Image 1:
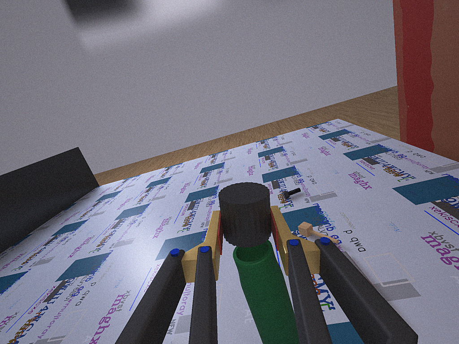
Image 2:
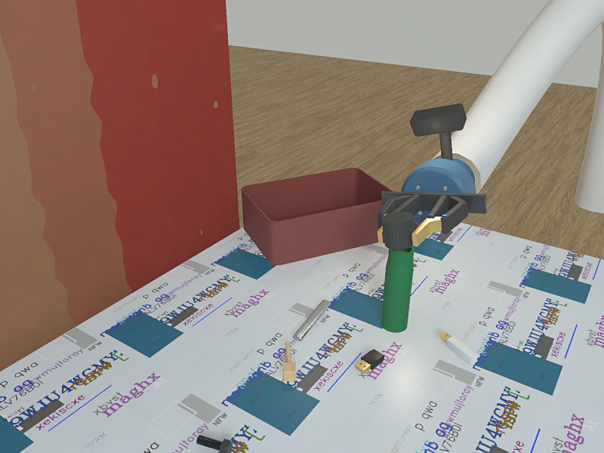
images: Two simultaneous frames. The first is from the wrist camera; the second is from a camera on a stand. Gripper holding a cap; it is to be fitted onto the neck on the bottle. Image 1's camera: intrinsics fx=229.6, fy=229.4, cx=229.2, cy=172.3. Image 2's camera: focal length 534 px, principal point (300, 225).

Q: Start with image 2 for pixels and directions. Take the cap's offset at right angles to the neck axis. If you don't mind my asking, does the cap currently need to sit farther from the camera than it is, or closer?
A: farther
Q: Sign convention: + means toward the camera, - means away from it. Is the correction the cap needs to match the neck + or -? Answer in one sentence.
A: The correction is -.
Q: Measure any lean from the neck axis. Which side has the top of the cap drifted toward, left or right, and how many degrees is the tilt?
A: Left, 11°
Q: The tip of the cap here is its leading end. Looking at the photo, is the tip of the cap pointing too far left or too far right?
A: It's pointing too far right.
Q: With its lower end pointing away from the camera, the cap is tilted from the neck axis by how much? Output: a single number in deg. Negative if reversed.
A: -4
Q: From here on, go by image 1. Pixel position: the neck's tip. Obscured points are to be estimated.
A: (252, 249)
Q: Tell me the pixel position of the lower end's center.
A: (247, 232)
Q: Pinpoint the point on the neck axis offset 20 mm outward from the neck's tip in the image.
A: (243, 224)
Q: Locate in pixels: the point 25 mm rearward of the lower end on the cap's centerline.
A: (244, 199)
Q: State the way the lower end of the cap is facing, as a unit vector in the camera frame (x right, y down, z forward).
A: [0.10, 0.93, 0.34]
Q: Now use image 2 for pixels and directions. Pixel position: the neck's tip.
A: (401, 248)
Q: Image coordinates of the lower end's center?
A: (400, 243)
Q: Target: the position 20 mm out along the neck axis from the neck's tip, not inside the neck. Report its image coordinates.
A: (403, 231)
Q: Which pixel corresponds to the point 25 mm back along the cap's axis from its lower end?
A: (397, 221)
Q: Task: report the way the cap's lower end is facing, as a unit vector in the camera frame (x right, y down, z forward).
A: [0.17, 0.92, 0.36]
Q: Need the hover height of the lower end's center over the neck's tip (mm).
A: 9.4 mm
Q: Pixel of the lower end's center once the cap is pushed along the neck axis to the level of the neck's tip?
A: (399, 250)
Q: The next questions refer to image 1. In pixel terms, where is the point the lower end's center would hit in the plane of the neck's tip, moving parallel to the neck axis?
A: (250, 243)
